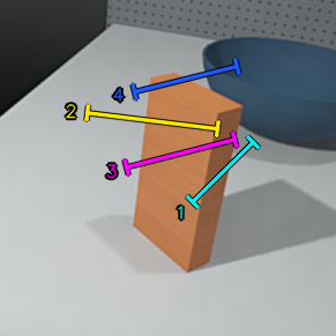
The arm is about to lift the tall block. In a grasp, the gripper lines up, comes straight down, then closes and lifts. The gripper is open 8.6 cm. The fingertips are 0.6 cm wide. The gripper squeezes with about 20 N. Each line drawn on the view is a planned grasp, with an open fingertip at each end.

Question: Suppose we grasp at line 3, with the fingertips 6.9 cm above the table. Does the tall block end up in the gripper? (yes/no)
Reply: yes
